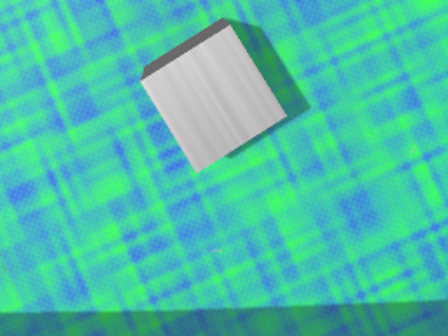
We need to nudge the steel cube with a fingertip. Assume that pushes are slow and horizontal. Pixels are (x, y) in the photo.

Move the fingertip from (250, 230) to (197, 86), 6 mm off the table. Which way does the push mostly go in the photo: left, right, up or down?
up

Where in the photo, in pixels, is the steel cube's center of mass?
(210, 89)

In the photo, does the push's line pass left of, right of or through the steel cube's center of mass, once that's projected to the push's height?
Left of it

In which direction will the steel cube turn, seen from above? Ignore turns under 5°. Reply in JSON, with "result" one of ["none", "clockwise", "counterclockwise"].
{"result": "clockwise"}
